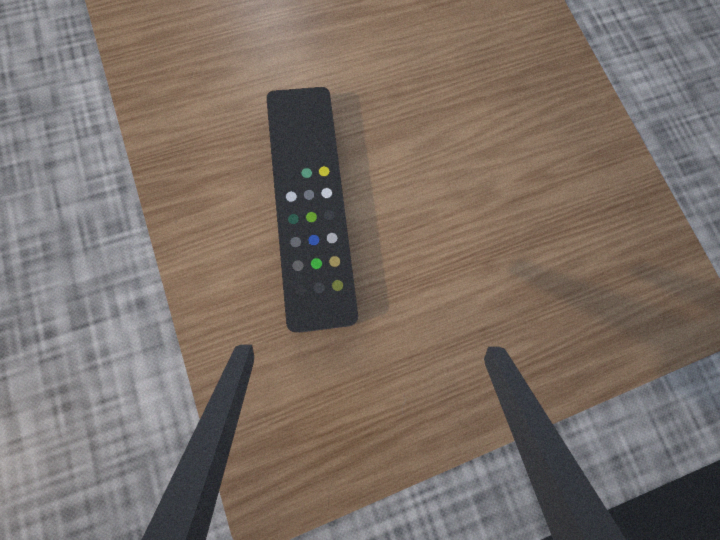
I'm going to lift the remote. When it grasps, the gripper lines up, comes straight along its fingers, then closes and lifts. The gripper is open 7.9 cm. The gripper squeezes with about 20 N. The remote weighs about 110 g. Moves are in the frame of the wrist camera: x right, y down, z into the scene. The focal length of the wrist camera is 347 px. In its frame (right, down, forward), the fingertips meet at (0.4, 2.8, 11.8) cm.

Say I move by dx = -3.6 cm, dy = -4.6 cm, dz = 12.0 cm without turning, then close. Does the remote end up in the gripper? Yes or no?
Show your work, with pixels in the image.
Open fingertips: (254, 242) and (370, 245)
Their height above the table: 1.0 cm
Way in: clear.
The fingers overlap it by 1.5 cm from their tips.
Width at the pads: 4.7 cm
Once gripped, the pads press on it about 10° from head-on.
Weight: about 110 g
Center of mass: (310, 205)
The pads can hold that.
Answer: Yes

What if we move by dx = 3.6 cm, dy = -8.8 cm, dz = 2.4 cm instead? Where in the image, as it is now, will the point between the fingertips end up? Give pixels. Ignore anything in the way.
(457, 122)
